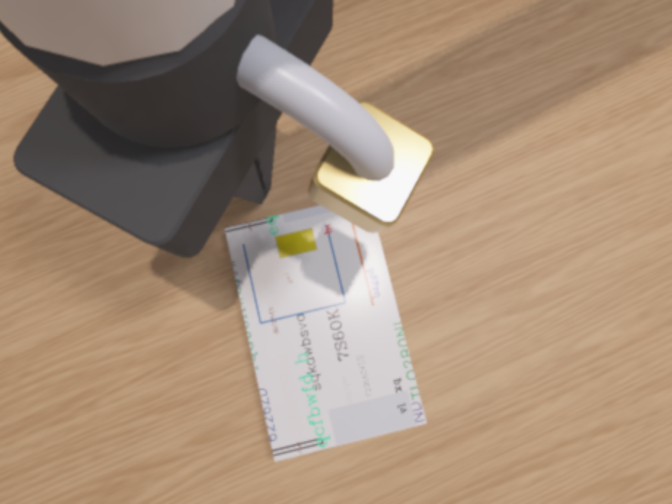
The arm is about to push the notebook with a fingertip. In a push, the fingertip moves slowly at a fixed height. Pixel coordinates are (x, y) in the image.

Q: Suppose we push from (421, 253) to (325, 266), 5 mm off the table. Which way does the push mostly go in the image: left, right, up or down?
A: left

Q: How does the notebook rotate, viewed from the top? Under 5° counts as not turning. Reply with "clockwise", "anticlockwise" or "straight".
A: anticlockwise
